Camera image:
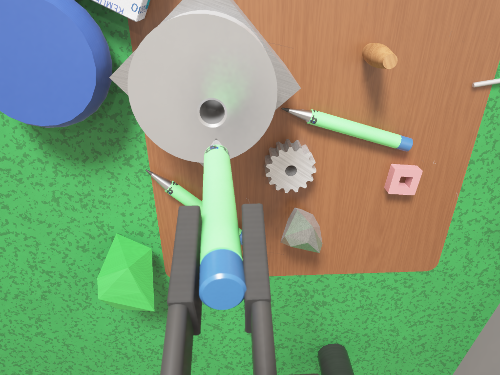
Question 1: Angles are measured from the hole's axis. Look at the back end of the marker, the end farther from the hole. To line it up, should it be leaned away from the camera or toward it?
Away

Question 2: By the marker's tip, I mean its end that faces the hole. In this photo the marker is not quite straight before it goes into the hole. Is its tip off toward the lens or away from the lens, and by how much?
Away from the lens, 2°

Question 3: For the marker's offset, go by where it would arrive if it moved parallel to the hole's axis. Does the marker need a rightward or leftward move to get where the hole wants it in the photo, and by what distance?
Leftward, 5.0 mm

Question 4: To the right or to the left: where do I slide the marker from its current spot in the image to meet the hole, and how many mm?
To the left, 5.0 mm

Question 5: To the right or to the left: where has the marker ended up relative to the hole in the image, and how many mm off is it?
To the right, 5.0 mm

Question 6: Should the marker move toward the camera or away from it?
toward

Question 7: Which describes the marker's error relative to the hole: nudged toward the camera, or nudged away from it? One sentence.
It's nudged away from the camera.

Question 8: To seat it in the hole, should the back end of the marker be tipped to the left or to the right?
left

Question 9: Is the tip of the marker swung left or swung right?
It's swung left.

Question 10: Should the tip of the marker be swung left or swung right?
It should be swung right.
